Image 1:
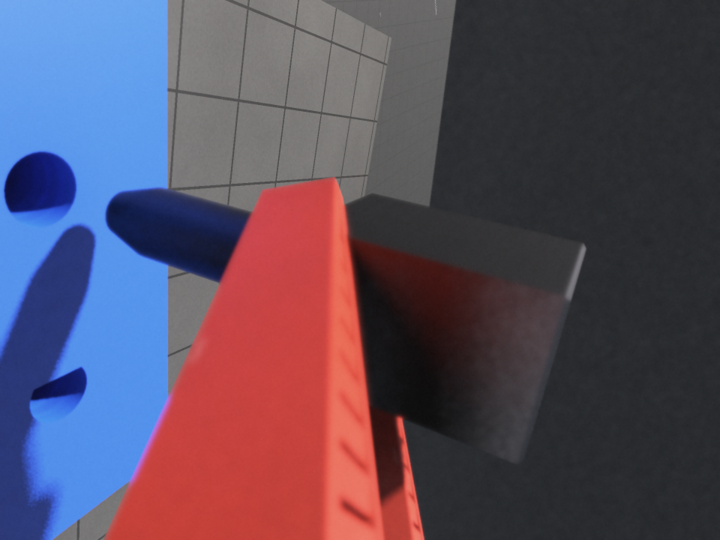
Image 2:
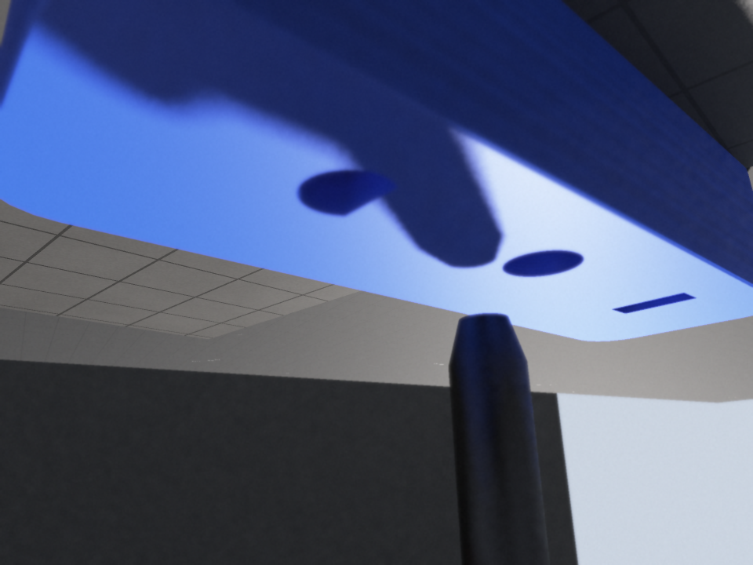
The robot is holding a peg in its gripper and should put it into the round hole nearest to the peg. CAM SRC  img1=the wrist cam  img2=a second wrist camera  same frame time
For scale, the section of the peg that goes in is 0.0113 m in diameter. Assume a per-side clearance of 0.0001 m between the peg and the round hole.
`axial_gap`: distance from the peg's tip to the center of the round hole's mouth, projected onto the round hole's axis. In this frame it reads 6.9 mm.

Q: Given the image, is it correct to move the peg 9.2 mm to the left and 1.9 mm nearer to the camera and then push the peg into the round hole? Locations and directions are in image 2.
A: Not yet. That move goes the wrong way. Shift the peg 9.2 mm to the right and 1.9 mm nearer to the camera. Then push it straight in.
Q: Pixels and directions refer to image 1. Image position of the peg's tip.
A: (124, 213)
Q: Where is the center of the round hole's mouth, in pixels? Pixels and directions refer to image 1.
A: (42, 190)
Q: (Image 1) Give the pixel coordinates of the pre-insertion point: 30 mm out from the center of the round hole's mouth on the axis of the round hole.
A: (199, 238)
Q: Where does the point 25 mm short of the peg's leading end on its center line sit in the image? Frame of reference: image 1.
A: (251, 252)
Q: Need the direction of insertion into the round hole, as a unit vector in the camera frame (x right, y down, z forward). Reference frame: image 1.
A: [-0.89, -0.26, 0.37]
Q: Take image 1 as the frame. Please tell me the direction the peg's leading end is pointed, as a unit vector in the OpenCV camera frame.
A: [-0.89, -0.26, 0.37]
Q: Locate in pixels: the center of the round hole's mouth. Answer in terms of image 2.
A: (542, 264)
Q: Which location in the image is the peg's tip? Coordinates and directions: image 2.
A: (483, 319)
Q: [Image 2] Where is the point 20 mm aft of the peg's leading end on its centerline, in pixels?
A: (496, 460)
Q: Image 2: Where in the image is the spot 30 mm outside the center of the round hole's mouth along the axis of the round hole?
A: (570, 483)
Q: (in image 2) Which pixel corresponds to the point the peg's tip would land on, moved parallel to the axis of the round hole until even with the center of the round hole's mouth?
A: (479, 275)
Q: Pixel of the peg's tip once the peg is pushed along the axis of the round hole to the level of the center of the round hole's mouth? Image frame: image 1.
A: (93, 203)
